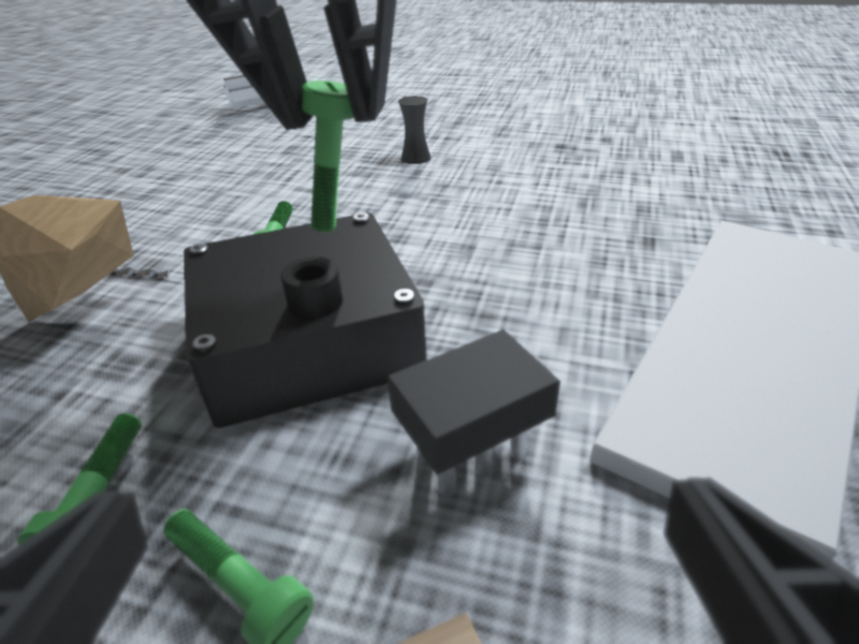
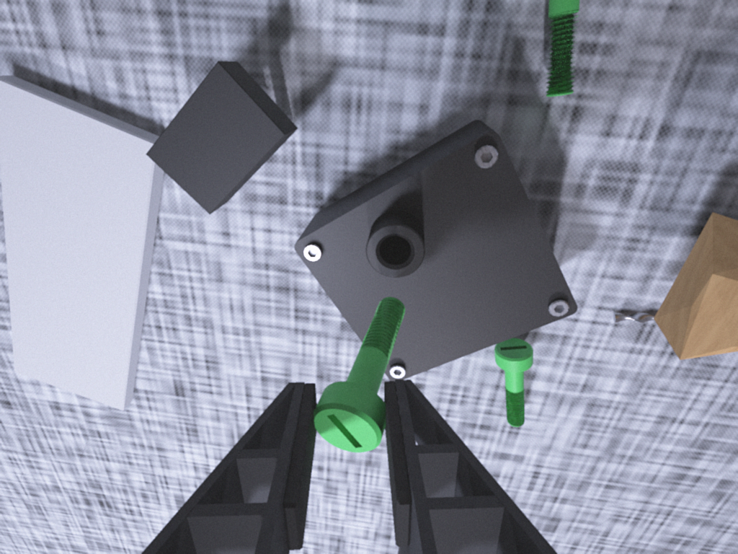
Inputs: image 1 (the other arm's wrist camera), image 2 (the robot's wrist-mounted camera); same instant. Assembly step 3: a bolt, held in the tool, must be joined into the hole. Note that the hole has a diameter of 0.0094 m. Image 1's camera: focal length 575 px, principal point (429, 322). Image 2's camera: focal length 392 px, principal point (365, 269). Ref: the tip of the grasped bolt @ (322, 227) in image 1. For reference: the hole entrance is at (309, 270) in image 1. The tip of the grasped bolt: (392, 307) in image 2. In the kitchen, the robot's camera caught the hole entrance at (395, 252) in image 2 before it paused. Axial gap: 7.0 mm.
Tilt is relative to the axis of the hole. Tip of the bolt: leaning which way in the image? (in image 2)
Right
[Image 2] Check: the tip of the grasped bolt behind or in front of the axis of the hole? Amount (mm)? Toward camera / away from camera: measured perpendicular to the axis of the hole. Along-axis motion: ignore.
Behind, 14.4 mm
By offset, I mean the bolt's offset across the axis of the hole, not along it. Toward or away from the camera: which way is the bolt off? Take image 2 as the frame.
Away from the camera
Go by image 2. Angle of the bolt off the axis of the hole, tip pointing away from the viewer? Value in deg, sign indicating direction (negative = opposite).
-6.8
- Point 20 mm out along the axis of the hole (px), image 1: (297, 210)
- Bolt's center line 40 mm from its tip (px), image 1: (331, 95)
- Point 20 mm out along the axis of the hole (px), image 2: (391, 285)
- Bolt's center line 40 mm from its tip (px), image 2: (348, 422)
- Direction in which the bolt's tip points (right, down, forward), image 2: [0.28, -0.53, 0.80]
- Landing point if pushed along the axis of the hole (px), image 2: (393, 294)
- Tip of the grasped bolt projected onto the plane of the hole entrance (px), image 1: (326, 246)
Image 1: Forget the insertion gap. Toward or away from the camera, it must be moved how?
Toward the camera
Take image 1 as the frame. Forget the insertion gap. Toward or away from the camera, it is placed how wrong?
Too far away from the camera
